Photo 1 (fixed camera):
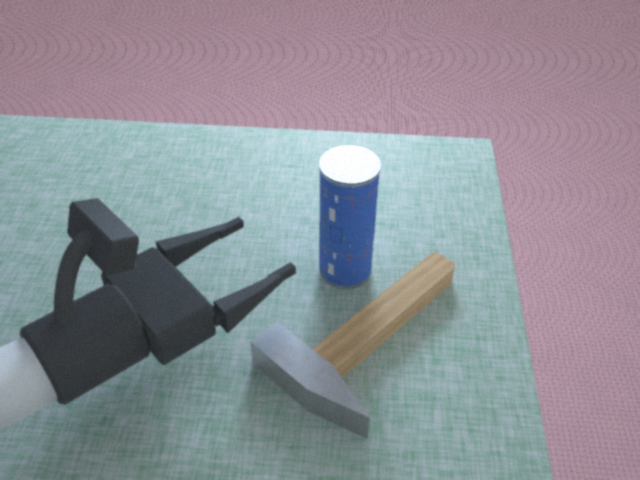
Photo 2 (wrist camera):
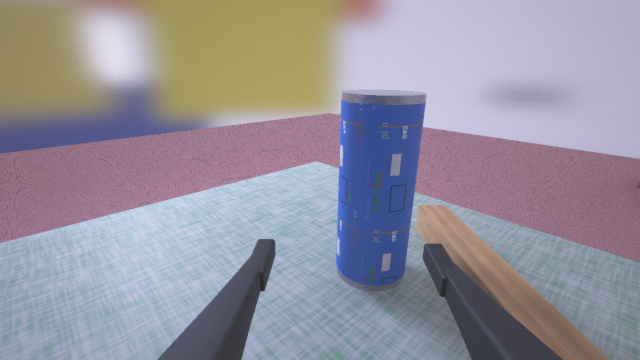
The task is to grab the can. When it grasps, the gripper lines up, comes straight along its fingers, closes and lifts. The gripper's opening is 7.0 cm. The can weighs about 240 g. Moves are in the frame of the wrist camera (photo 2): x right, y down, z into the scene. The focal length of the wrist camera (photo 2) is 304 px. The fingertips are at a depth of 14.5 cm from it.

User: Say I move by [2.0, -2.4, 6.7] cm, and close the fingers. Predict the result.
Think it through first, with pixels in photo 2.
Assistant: Open fingertips: [318, 192] and [419, 194]
Their height above the table: 6.6 cm
Way in: clear.
The fingers overlap it by 2.1 cm from their tips.
Width at the pads: 5.0 cm
Once gripped, the pads press on it about 15° from head-on.
Weight: about 240 g
Center of mass: [375, 189]
The pads can hold that.
Answer: It's held firmly, and lifts cleanly.

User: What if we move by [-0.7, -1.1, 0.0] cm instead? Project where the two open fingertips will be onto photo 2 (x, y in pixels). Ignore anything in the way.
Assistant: [260, 224] and [407, 227]

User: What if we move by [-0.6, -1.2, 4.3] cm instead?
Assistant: [275, 213] and [389, 216]

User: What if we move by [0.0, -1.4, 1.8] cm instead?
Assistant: [280, 213] and [411, 217]

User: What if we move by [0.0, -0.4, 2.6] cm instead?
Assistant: [282, 230] and [407, 233]
